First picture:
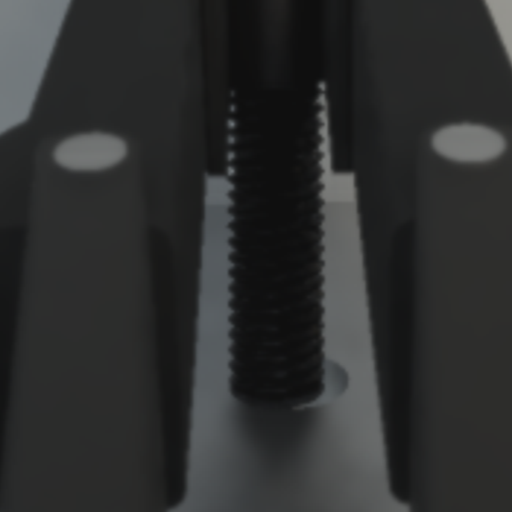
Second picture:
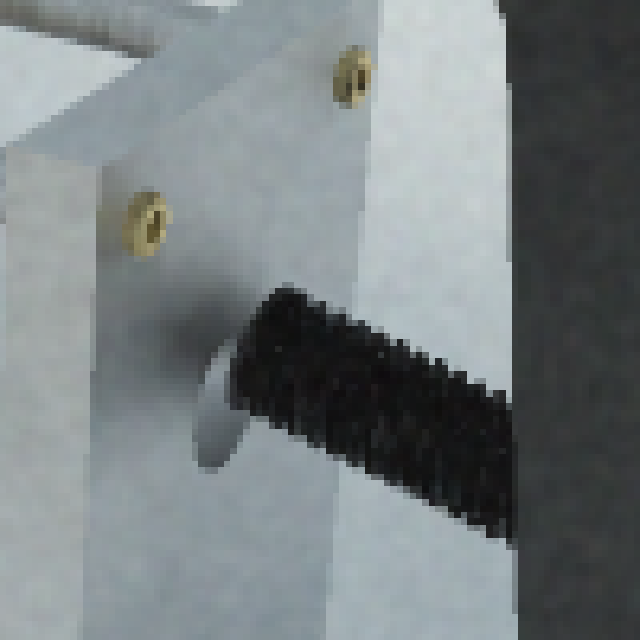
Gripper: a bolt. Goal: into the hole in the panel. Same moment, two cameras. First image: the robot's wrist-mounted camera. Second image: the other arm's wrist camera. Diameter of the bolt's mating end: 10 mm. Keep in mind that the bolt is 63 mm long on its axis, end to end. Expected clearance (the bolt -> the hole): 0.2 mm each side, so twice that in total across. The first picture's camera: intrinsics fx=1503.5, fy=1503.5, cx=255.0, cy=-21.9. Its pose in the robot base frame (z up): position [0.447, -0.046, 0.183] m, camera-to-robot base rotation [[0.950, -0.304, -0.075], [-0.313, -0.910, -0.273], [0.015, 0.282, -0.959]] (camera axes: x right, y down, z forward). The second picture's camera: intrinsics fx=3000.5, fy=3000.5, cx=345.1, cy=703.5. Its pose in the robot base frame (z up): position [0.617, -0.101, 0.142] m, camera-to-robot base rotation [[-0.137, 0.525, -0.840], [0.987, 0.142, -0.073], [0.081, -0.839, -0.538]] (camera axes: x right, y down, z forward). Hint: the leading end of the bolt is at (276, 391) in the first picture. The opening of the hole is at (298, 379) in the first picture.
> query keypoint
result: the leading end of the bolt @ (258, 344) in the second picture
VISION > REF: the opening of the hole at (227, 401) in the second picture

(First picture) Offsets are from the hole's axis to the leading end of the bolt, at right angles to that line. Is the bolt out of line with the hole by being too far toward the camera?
Yes
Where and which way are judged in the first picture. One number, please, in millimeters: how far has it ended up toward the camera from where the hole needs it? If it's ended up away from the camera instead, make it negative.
+3.9 mm
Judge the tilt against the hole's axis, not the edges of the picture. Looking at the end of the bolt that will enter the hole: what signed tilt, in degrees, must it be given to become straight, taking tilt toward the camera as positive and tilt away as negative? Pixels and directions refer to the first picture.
-11.6°
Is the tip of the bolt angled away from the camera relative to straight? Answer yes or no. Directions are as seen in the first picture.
no
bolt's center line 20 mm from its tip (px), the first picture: (275, 198)
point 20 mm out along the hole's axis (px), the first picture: (296, 204)
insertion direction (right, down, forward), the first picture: [0.02, 0.96, 0.28]
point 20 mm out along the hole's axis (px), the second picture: (483, 475)
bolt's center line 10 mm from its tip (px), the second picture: (379, 405)
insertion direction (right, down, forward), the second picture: [-0.90, -0.29, 0.32]
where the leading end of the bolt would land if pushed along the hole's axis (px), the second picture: (245, 340)
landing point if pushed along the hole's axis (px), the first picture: (277, 400)
